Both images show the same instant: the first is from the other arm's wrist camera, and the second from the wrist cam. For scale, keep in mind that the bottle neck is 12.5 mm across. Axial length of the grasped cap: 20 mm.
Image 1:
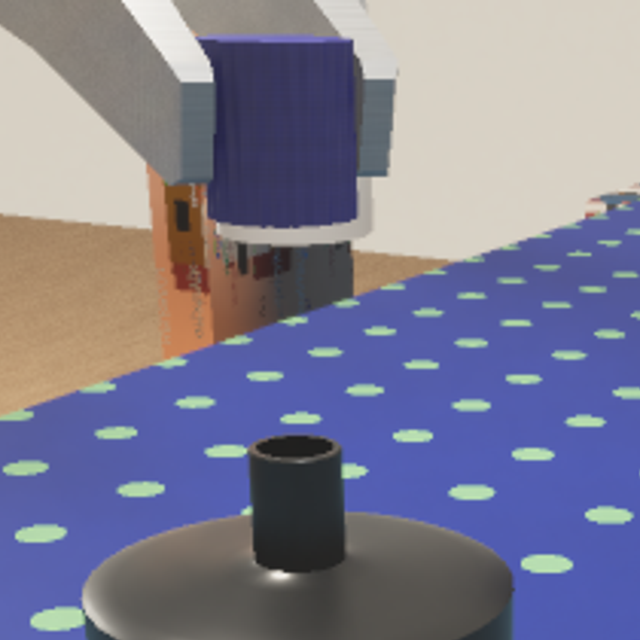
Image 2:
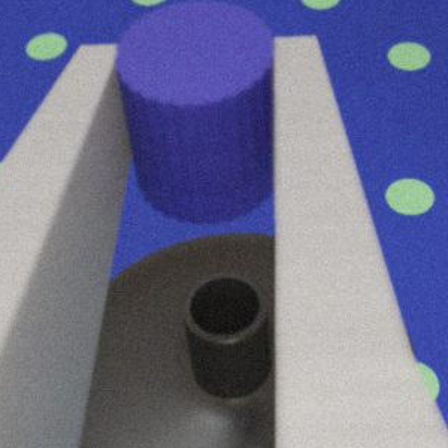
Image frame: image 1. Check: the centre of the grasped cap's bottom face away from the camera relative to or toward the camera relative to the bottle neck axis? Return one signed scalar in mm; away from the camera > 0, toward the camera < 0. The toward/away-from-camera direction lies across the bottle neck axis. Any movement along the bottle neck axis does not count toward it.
0

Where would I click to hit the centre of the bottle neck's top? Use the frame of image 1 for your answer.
[294, 446]

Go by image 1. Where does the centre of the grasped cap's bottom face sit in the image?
[283, 216]

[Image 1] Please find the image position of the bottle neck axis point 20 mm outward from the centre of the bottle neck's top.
[287, 291]

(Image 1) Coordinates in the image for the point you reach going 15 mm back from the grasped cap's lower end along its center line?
[276, 83]

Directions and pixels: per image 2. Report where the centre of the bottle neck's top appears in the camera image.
[224, 305]

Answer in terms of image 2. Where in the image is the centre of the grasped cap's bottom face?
[209, 169]

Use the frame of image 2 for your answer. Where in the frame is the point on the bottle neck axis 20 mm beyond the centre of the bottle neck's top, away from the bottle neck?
[213, 217]

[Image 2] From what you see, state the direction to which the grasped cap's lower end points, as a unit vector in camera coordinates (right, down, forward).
[0.06, 0.71, 0.70]

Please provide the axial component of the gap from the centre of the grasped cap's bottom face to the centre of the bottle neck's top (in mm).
29 mm

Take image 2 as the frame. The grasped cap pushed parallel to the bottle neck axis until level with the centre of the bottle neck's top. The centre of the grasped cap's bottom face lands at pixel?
[225, 305]

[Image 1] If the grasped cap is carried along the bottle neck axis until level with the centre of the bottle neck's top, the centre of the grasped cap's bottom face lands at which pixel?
[294, 447]
